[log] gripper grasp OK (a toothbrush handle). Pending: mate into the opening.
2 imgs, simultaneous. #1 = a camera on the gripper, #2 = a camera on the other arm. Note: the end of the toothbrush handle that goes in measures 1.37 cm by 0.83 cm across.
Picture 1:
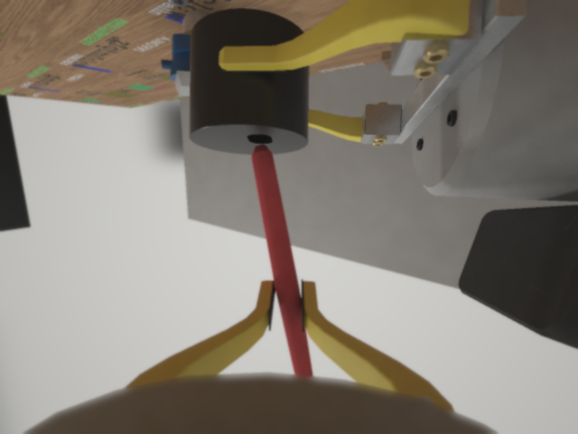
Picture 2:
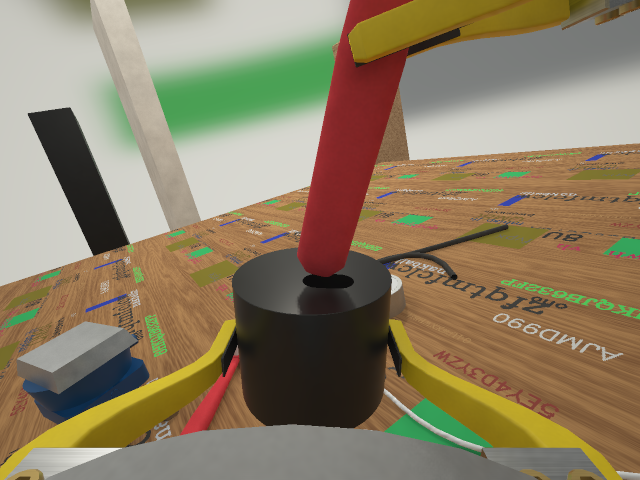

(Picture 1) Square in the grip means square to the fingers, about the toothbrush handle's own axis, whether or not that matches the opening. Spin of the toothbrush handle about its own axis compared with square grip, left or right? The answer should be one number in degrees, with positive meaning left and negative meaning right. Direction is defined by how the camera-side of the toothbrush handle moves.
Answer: 1
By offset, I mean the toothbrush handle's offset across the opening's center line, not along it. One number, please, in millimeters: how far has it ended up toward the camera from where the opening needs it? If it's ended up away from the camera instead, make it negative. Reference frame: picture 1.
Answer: -2.8 mm
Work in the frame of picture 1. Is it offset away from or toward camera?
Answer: Away
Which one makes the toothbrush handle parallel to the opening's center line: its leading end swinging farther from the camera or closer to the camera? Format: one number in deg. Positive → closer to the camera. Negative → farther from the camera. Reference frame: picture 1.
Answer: 15
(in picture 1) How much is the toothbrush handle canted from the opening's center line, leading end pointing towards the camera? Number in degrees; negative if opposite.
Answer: -15
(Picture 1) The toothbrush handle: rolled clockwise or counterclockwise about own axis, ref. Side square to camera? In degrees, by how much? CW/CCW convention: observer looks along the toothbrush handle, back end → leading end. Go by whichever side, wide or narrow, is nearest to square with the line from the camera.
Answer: Counterclockwise, 3 deg
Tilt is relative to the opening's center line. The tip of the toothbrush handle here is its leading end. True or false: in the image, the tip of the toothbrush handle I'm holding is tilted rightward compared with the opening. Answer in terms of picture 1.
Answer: False
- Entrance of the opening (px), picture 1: x=260, y=139
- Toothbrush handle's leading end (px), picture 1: x=261, y=149
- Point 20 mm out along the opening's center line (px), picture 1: x=259, y=191
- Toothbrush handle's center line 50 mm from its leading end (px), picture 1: x=285, y=275
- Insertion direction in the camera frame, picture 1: [0.01, -1.00, 0.00]
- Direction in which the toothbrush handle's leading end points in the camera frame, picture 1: [-0.19, -0.95, 0.23]
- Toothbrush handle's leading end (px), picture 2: x=318, y=270
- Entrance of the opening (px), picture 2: x=328, y=280
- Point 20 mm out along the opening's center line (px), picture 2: x=328, y=212
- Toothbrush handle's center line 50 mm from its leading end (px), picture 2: x=365, y=79
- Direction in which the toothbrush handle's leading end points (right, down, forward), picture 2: [-0.20, 0.83, 0.53]
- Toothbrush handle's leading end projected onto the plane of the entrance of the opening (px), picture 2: x=318, y=280
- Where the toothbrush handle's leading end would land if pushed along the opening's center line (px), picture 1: x=261, y=141
